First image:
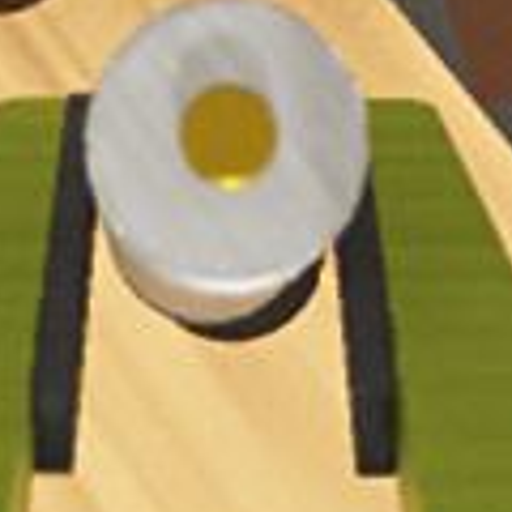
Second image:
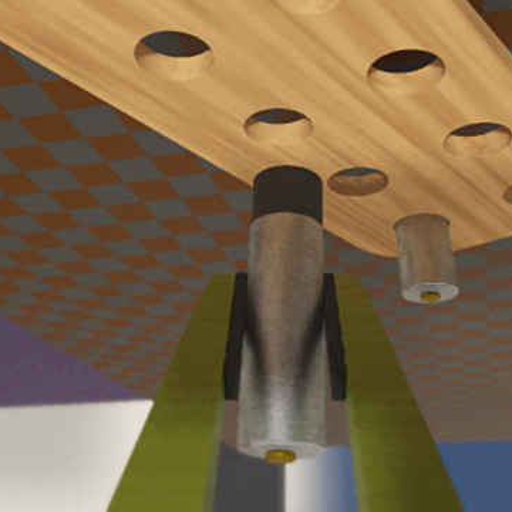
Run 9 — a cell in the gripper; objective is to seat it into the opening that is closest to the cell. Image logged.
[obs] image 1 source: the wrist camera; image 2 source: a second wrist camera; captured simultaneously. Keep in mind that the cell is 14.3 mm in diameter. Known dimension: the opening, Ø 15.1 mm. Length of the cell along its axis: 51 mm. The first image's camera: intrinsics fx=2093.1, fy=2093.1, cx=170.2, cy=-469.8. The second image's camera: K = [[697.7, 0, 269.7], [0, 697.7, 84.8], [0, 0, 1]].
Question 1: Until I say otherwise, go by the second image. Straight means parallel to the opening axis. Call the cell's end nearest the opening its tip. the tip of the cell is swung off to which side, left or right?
right
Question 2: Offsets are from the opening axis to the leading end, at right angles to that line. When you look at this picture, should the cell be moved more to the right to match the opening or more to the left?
left
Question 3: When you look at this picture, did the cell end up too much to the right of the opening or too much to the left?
right
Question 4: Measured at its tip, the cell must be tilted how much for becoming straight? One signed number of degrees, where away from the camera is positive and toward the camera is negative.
-2°
